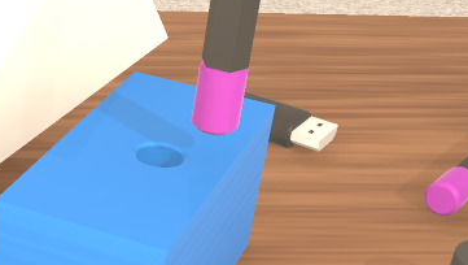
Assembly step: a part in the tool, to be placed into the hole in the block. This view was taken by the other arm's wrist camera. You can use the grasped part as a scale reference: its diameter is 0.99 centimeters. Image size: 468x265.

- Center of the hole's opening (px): (159, 154)
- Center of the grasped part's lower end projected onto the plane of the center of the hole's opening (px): (208, 158)
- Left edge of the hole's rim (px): (135, 151)
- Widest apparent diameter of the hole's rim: 49 px
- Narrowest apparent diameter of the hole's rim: 22 px
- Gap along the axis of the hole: 7.5 mm
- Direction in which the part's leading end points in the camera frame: [-0.05, 0.82, 0.57]
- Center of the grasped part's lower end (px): (214, 126)
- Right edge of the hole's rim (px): (184, 157)
